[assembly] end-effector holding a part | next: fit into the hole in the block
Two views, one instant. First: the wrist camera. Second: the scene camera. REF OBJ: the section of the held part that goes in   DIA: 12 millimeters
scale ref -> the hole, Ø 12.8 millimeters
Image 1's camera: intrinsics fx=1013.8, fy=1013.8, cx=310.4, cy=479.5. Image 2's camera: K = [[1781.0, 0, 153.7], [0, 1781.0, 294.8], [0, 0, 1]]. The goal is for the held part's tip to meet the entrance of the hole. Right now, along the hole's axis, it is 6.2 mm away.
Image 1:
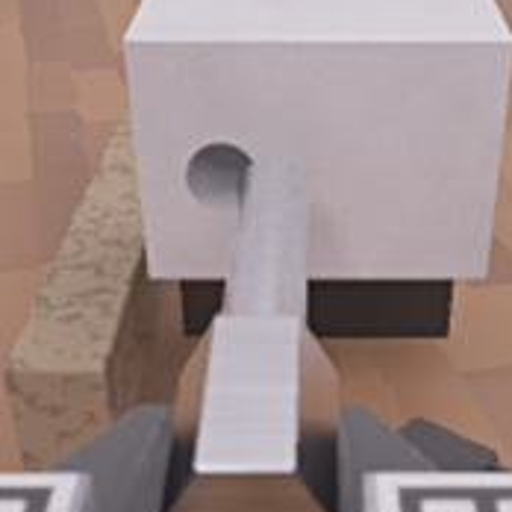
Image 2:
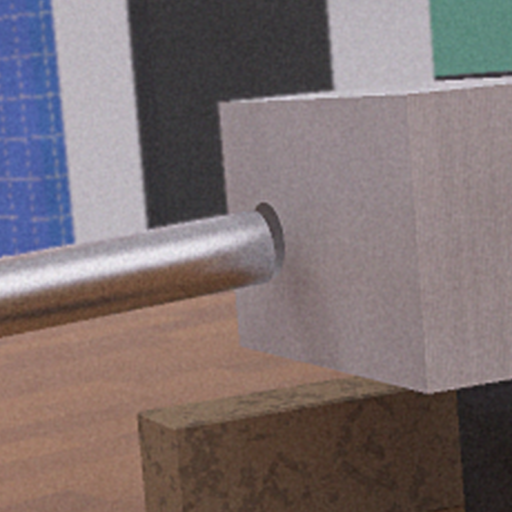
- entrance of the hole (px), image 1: (222, 178)
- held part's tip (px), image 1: (273, 191)
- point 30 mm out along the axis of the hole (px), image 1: (208, 255)
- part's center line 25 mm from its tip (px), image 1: (267, 267)
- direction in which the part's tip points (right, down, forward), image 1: [0.01, -0.67, 0.74]
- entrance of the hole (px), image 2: (267, 240)
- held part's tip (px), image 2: (258, 247)
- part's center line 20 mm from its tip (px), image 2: (144, 269)
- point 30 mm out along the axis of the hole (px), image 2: (99, 262)
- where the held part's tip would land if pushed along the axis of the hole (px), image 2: (292, 242)
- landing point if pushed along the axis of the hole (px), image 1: (274, 177)
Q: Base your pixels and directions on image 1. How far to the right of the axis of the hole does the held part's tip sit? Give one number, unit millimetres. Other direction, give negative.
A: 9.2
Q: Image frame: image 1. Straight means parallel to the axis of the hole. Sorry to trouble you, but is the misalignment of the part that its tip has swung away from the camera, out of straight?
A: No
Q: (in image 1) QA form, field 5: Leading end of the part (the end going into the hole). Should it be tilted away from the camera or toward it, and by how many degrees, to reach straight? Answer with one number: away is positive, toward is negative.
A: 3°
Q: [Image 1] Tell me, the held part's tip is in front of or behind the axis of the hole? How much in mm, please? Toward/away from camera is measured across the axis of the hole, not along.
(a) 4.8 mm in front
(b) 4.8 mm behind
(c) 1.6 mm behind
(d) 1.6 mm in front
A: d
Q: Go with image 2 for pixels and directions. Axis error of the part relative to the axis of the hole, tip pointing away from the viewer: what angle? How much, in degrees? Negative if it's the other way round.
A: -1
